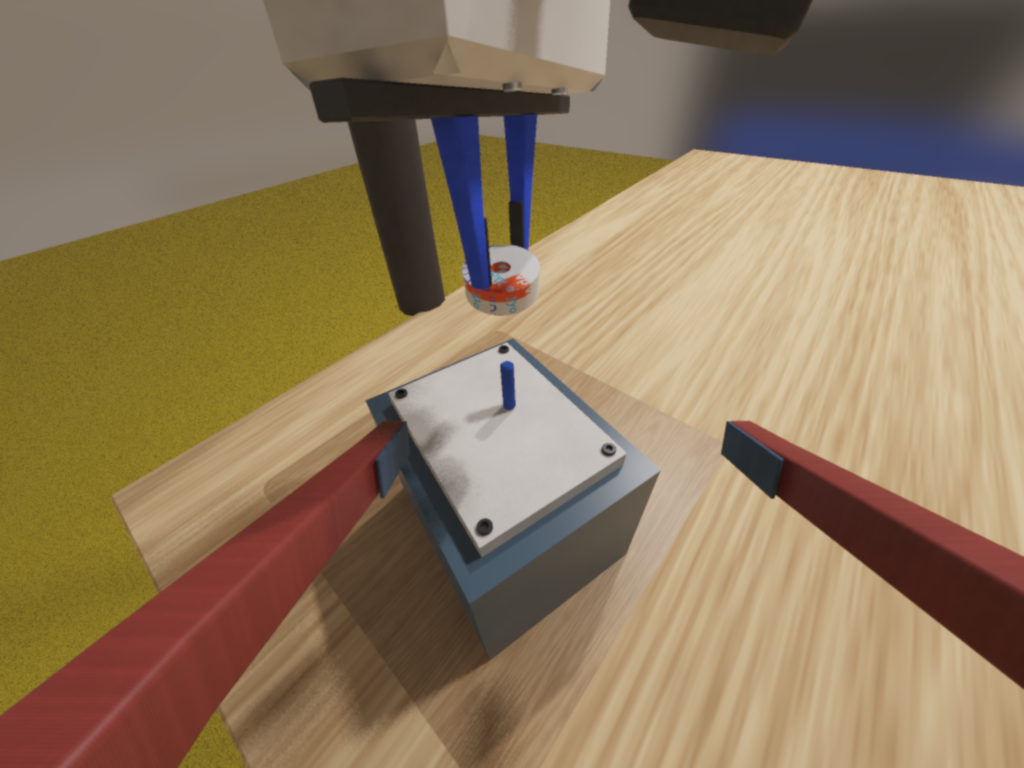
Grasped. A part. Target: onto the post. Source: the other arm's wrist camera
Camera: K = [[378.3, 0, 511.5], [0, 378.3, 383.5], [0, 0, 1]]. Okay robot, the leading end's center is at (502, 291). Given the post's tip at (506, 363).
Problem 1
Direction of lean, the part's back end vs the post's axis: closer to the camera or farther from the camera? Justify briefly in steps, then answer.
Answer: Leading end at (502, 291)
10 mm back along its center line: (501, 268)
If it were straight, that would be at (500, 266)
The difference has a component of 2.2 px closer to the camera
At about 1.28 px/mm, that's 2.2 / 1.28 = 1.7 mm
Its back end leans asin(1.7 / 10) = 10° that way, so its leading end points farther from the camera
Answer: closer
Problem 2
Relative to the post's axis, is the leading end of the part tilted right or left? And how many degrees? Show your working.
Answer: Leading end at (502, 291)
10 mm back along its center line: (501, 268)
If it were straight, that would be at (500, 266)
The difference has a component of 0.2 px right
At about 2.76 px/mm, that's 0.2 / 2.76 = 0.1 mm
Its back end leans asin(0.1 / 10) = 1° that way, so its leading end points left
Answer: 1 deg left
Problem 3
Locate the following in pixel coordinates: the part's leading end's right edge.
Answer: (538, 289)
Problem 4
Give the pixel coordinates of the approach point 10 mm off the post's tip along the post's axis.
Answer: (505, 346)
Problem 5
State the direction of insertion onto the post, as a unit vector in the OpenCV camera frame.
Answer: [0.04, 0.72, 0.69]
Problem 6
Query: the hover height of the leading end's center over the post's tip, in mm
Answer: 36.5
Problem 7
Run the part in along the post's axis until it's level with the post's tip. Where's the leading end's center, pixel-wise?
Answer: (506, 363)
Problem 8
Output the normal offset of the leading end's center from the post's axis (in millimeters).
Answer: 0.0
